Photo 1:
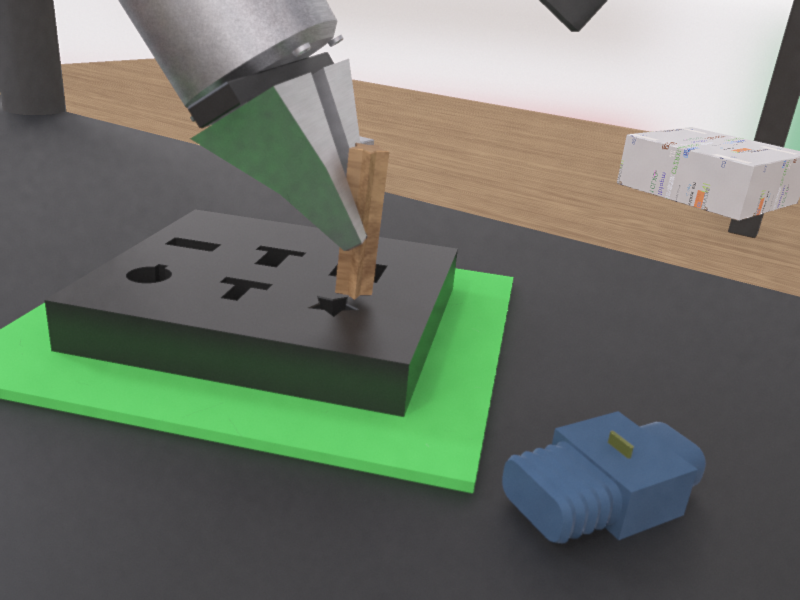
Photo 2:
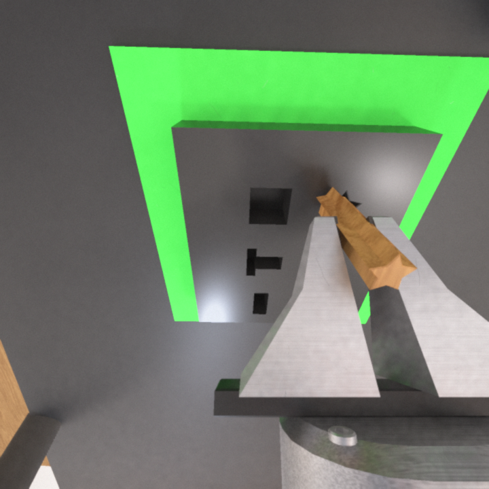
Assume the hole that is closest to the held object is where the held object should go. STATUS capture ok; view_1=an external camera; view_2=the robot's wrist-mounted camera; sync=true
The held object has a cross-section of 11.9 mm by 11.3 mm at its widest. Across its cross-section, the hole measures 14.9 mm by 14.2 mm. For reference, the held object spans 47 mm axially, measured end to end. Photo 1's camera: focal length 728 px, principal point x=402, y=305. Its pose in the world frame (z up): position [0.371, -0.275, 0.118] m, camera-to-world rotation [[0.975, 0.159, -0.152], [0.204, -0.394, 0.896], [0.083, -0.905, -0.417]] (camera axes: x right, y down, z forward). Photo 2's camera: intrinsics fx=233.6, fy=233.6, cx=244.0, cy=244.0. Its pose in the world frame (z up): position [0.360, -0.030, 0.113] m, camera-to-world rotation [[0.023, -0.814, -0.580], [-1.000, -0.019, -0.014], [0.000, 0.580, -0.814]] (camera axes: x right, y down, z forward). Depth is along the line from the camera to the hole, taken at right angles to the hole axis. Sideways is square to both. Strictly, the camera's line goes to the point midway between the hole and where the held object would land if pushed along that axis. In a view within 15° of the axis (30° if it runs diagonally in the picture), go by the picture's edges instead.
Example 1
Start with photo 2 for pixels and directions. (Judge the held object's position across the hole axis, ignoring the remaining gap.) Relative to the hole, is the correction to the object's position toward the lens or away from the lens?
Away from the lens
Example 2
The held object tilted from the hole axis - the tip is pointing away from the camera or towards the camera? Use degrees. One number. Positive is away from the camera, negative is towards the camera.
2
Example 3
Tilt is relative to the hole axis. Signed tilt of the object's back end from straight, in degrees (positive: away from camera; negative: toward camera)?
-2°
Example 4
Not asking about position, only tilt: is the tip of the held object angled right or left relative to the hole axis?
left
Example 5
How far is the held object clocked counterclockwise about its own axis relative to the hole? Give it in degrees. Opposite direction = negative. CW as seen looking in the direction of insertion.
1
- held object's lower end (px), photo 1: x=353, y=291
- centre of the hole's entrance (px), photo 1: x=333, y=305
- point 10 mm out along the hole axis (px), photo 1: x=334, y=276
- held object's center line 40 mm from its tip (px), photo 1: x=366, y=171
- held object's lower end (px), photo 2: x=329, y=201
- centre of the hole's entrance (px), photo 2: x=341, y=208
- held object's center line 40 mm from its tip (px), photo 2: x=376, y=257
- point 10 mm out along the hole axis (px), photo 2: x=350, y=220
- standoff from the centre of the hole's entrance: 2.4 mm
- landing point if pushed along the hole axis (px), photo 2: x=327, y=198
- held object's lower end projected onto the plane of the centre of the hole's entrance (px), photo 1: x=352, y=298
